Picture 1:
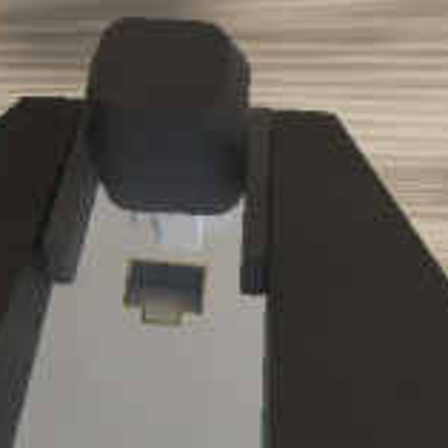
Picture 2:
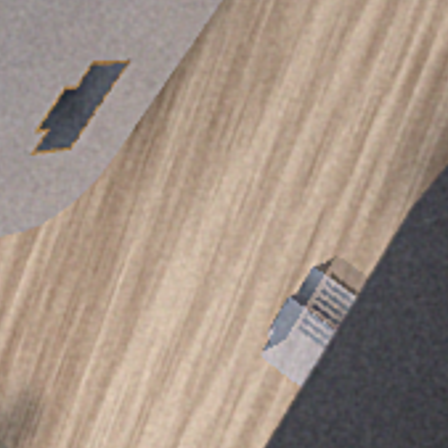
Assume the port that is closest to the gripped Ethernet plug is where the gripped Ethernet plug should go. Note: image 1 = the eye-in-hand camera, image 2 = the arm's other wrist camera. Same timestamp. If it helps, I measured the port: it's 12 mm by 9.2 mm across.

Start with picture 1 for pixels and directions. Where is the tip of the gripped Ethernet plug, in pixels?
[184, 207]

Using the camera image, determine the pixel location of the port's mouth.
[165, 285]

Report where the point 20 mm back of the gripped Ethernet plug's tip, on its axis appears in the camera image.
[174, 142]

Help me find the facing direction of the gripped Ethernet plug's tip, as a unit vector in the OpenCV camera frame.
[-0.01, 0.48, 0.88]

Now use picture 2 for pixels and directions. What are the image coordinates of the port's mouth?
[80, 107]

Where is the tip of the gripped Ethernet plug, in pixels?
[298, 304]

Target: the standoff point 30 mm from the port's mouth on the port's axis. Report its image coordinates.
[281, 288]

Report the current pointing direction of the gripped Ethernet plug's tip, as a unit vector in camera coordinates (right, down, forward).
[-0.79, -0.55, 0.28]

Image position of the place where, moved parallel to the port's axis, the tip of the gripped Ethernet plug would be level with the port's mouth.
[86, 112]

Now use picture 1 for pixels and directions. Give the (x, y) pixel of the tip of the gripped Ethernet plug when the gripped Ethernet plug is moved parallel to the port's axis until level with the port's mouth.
[172, 273]

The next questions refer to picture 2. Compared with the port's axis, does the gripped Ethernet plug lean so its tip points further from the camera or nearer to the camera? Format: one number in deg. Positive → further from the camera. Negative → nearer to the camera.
2.8

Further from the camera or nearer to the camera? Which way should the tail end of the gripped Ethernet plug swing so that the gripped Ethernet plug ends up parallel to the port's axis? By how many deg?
2.8 degrees further

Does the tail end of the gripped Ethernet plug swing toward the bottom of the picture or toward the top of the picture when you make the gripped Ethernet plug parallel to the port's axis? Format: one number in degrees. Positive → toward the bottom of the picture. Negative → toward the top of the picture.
5.5

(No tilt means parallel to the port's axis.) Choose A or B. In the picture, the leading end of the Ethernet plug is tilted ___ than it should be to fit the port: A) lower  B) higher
A

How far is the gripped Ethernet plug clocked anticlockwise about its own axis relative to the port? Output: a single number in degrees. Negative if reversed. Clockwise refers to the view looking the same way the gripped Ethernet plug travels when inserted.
1.3

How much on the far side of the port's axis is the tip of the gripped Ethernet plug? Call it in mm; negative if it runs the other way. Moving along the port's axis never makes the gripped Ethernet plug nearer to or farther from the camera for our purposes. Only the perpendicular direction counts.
2.3

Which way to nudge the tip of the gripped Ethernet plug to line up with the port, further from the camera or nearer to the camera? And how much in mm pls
2.3 mm nearer

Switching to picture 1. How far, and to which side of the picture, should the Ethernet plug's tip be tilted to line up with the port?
6.2° to the left

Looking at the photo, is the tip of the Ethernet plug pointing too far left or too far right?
It's pointing too far right.
